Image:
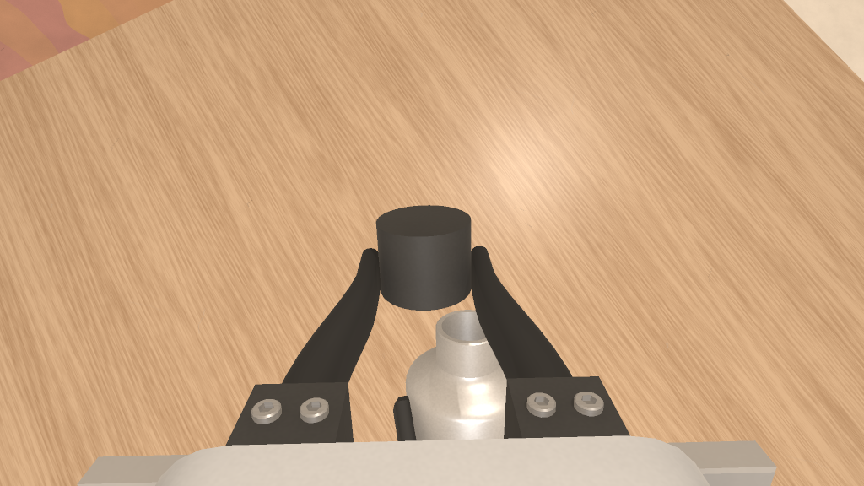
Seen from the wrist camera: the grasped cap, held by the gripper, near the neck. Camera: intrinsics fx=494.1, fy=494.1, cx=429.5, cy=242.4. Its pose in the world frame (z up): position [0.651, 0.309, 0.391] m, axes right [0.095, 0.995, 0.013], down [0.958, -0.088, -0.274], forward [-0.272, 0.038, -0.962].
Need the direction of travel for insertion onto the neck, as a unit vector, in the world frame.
[0.79, -0.04, -0.61]
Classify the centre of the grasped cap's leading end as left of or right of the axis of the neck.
Left
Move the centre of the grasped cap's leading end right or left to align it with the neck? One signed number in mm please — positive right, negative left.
14.0
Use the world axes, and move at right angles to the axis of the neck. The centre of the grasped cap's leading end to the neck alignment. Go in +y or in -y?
+y
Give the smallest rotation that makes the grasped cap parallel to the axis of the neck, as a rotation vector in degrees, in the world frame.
[0, 0, 0]
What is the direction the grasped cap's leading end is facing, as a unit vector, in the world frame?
[0.79, -0.04, -0.61]
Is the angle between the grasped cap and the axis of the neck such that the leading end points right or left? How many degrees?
0.5° right
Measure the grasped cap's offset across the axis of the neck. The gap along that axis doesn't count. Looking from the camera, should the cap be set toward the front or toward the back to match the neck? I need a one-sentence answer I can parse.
It should be set toward the back.
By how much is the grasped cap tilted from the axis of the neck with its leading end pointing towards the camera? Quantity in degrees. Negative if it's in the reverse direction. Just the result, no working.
0.1
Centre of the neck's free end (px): (468, 325)
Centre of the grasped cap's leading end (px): (426, 288)
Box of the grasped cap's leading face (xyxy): [381, 269, 470, 311]
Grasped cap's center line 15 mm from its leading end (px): (424, 244)
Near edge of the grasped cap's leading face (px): (424, 311)
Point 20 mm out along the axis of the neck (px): (469, 273)
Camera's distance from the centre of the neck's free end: 17.5 cm
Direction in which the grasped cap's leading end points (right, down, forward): [0.03, 0.93, 0.37]
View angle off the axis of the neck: 58.5°
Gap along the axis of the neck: 19.7 mm
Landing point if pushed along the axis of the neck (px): (427, 341)
